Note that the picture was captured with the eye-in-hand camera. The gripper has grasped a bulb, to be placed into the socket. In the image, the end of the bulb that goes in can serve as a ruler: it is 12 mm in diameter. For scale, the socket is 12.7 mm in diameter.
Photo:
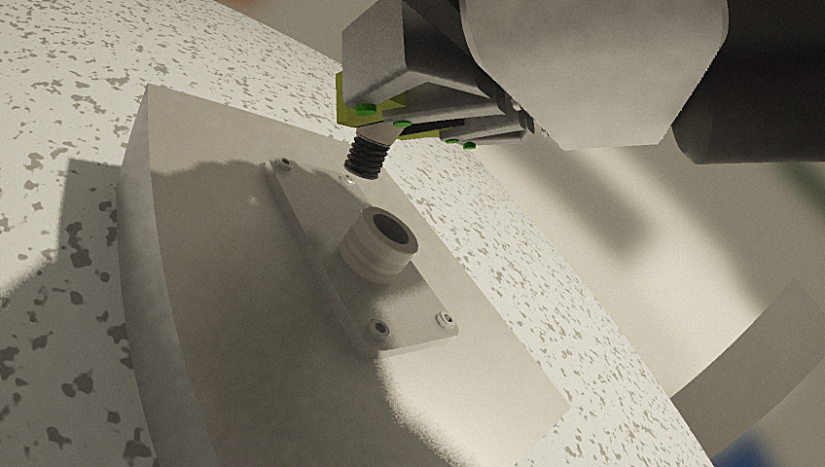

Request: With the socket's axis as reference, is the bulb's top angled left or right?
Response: left
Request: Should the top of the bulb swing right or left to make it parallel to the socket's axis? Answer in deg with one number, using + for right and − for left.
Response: 13
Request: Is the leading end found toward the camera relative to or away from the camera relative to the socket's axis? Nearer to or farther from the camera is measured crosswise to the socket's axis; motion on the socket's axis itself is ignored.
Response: away
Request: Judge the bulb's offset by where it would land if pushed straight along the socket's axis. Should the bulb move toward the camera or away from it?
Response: toward
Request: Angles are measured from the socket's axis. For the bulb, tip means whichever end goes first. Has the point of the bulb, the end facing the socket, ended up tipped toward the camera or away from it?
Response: Toward the camera
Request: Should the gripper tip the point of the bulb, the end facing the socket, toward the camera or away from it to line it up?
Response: Away from it
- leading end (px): (360, 172)
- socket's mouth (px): (391, 228)
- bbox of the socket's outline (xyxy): [373, 213, 409, 244]
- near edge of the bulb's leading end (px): (355, 175)
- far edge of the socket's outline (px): (395, 220)
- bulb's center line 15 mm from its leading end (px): (378, 128)
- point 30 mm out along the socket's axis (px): (455, 147)
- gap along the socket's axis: 3.9 mm
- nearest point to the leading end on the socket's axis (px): (398, 219)
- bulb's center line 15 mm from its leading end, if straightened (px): (387, 134)
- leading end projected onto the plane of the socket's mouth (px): (353, 181)
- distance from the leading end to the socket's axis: 21.7 mm
